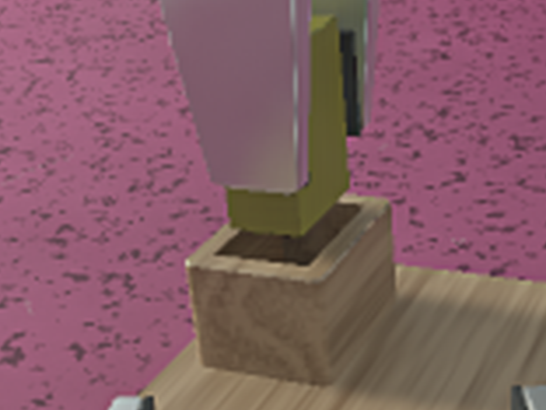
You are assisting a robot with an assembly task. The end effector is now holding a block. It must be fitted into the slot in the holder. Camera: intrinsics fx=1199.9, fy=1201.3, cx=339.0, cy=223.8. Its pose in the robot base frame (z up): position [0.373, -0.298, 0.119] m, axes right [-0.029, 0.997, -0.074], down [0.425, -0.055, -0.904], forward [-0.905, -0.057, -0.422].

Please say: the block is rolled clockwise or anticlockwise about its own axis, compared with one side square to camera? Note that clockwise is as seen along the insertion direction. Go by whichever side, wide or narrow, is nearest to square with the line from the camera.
Clockwise

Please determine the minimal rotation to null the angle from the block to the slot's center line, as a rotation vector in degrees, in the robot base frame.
[0, 0, 0]

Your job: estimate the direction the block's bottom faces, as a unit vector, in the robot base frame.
[0.00, 0.00, -1.00]

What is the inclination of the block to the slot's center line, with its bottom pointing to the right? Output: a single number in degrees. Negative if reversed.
0

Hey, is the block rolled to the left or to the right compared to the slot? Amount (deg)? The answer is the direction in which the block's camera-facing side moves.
0 deg
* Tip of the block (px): (291, 209)
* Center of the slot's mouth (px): (291, 229)
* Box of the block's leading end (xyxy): [229, 182, 350, 238]
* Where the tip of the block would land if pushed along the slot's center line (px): (293, 226)
